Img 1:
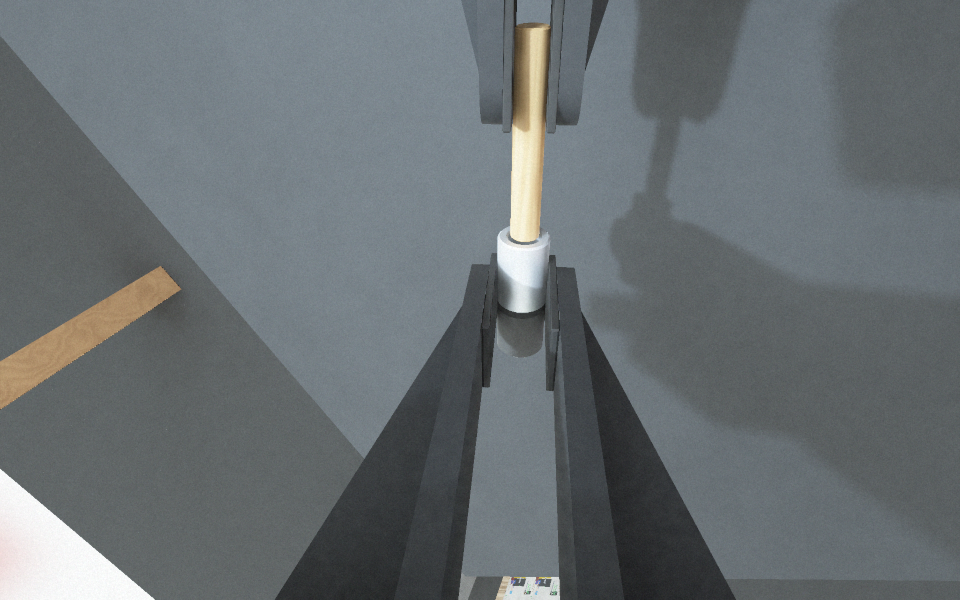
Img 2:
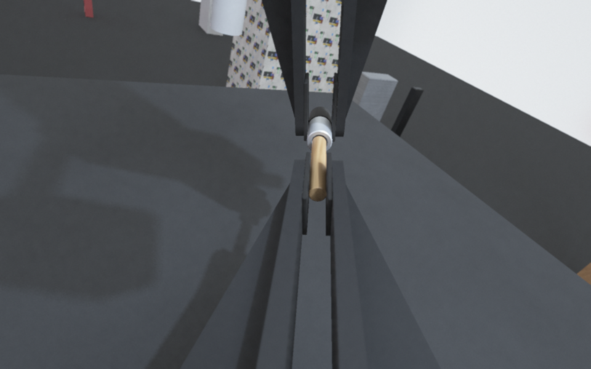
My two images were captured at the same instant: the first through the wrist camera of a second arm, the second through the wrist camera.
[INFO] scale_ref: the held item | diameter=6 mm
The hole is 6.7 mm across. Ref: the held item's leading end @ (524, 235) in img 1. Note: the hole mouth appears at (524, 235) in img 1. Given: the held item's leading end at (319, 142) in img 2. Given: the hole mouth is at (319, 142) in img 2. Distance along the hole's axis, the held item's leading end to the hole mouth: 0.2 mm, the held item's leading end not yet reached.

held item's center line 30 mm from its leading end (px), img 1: (530, 85)
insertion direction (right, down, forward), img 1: [0.01, 0.80, 0.60]
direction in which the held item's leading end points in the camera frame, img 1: [0.02, 0.80, 0.59]
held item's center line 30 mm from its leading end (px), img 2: (317, 179)
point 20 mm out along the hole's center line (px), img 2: (318, 165)
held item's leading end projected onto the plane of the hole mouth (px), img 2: (319, 142)
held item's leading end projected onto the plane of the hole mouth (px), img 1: (524, 236)
